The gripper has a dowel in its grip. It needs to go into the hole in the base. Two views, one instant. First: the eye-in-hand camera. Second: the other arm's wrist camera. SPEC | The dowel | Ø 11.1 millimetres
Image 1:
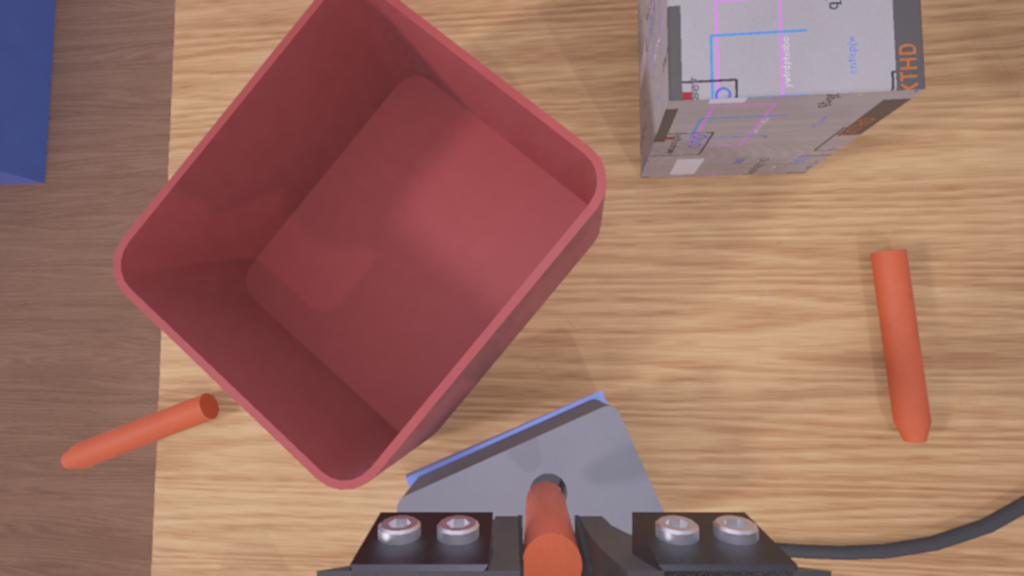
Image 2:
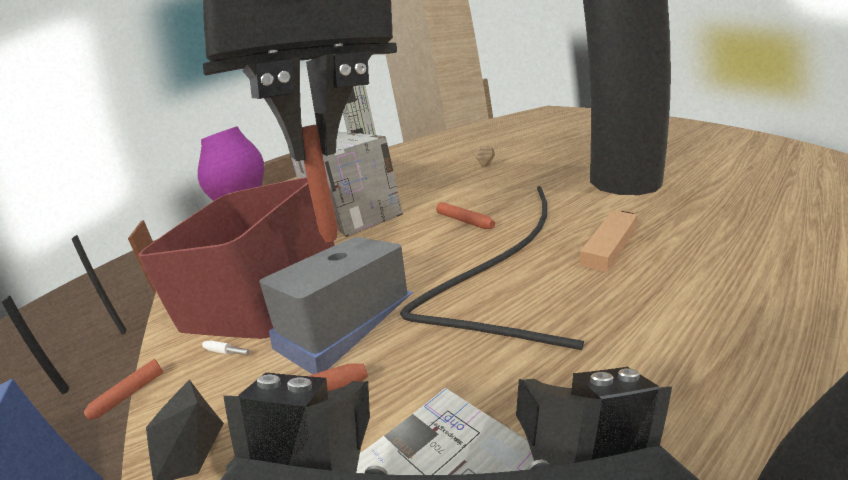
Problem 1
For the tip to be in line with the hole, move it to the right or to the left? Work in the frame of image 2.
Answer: right

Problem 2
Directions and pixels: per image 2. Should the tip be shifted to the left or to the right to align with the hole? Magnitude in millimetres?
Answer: right, 1.9 mm

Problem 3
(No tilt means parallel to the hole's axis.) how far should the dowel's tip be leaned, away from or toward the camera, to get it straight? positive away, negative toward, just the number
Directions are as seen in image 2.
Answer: +2.1°

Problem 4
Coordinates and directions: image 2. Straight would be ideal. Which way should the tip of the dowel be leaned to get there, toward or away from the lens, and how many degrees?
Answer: Away from the lens, 2.1°

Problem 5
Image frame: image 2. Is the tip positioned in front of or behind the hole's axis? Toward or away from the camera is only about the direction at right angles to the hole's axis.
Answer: behind

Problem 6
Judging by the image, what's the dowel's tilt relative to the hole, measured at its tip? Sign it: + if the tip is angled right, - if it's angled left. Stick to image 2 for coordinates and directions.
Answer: 2.7°

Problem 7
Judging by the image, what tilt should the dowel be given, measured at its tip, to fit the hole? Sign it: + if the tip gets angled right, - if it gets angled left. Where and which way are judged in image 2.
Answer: -2.7°
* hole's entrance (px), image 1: [548, 492]
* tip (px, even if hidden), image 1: [544, 496]
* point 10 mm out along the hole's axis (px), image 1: [550, 500]
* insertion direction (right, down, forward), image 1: [-0.01, 0.13, 0.99]
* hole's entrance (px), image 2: [337, 256]
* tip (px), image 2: [330, 240]
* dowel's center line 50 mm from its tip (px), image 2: [312, 155]
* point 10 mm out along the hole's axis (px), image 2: [334, 240]
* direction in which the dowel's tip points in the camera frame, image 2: [0.15, 0.94, 0.30]
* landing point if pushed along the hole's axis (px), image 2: [334, 256]
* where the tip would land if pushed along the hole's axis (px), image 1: [543, 488]

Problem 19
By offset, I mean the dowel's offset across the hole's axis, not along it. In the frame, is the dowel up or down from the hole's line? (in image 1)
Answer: It's up from the line in the frame.

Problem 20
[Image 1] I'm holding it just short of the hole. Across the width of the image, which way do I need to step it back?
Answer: To the right.

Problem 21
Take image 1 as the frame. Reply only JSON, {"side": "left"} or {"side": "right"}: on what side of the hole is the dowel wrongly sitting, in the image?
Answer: {"side": "left"}

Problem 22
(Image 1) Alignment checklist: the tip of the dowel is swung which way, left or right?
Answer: right
